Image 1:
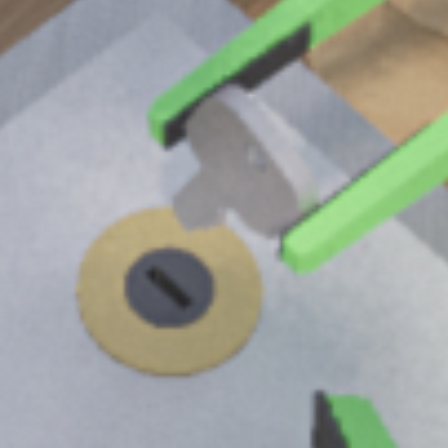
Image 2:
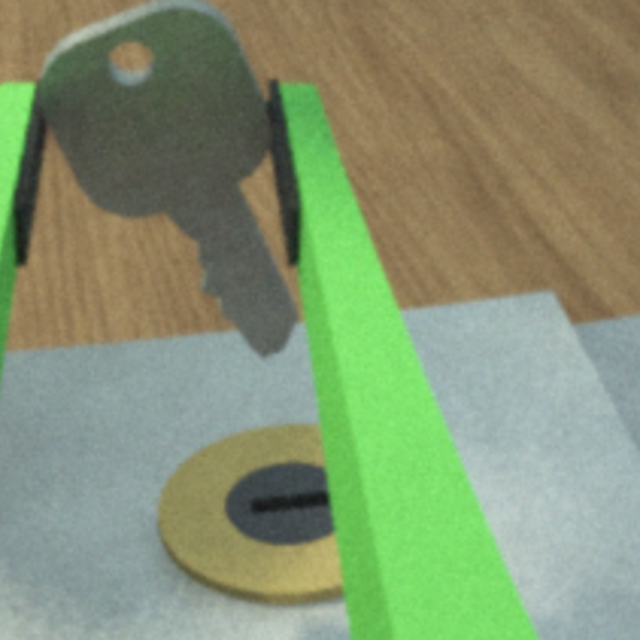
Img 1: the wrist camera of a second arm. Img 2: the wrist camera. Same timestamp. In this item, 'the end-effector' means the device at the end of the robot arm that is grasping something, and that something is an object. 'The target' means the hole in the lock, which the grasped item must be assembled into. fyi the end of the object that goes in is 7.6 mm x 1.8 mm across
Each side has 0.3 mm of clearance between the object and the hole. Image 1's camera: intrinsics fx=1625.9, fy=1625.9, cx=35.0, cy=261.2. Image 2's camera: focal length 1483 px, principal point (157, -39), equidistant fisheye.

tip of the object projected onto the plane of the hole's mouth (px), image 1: (178, 289)
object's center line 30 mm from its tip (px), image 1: (255, 159)
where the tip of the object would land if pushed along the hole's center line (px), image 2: (280, 509)
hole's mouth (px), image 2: (290, 502)
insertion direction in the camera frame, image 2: [0.08, 0.94, 0.33]
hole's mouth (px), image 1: (169, 287)
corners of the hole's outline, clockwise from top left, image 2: (249, 500), (327, 490), (330, 505), (252, 514)
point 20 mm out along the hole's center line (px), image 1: (176, 221)
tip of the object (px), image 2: (271, 349)

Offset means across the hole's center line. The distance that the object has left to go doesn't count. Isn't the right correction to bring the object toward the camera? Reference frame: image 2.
No

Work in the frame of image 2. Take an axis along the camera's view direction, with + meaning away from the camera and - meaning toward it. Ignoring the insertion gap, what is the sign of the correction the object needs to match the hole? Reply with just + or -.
+
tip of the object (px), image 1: (186, 222)

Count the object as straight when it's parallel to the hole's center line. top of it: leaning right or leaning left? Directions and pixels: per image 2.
left
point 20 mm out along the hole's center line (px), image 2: (282, 345)
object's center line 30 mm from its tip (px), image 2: (146, 89)

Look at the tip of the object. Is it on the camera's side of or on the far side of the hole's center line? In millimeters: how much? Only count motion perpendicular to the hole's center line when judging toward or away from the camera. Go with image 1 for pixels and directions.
camera's side, 0.1 mm

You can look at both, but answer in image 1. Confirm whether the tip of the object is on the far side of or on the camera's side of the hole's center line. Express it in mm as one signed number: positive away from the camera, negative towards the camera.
-0.1
